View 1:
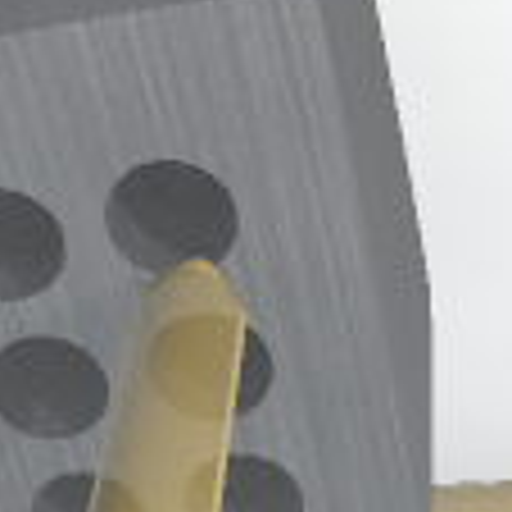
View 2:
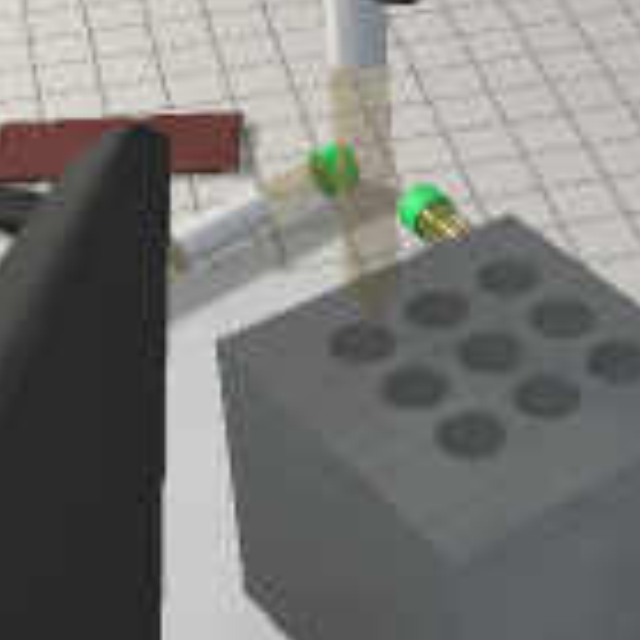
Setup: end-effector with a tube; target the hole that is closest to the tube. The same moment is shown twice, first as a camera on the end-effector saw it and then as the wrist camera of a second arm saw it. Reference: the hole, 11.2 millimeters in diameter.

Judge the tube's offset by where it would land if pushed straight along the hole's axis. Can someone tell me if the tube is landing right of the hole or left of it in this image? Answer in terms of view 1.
It's landing right of it.

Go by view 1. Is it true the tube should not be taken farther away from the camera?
Yes

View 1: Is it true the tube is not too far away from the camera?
No
